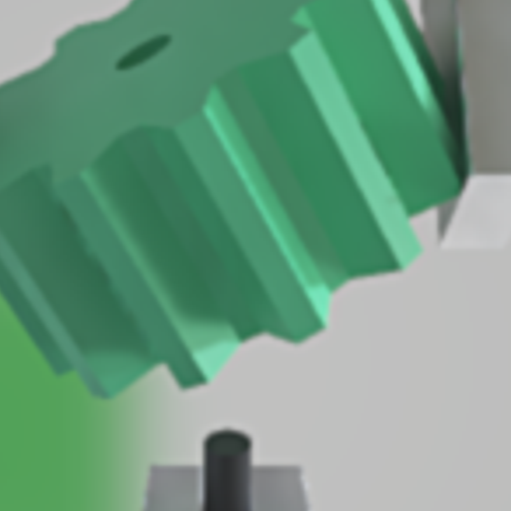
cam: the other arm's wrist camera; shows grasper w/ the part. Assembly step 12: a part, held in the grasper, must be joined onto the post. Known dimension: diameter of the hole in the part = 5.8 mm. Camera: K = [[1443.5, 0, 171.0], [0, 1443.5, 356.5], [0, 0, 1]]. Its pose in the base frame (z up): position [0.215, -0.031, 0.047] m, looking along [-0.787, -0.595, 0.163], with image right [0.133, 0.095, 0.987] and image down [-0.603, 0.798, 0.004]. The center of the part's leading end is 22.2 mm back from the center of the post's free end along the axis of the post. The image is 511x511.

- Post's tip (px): (228, 442)
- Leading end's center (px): (251, 243)
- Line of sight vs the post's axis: 57°
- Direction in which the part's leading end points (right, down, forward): [0.48, 0.76, 0.44]
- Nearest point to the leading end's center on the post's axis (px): (232, 249)
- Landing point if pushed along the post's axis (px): (246, 434)
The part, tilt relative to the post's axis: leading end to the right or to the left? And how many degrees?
28° right
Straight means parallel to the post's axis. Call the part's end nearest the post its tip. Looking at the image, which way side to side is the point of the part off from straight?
Right
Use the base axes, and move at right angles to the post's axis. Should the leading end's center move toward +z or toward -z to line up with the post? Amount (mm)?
2 mm -z
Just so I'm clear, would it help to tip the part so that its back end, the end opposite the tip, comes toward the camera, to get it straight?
No
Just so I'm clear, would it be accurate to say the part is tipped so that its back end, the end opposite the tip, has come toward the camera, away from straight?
Yes
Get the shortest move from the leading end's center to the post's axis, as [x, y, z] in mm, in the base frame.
[0.3, 1.1, -2.1]
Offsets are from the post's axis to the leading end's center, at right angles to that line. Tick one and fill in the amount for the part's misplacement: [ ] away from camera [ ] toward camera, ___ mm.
Away from camera, 2 mm
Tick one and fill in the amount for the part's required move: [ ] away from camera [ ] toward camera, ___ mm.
Toward camera, 2 mm
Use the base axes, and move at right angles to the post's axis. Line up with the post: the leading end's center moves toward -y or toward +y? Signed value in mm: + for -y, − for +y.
-1
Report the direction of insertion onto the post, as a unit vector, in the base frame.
[-0.91, 0.40, 0.08]
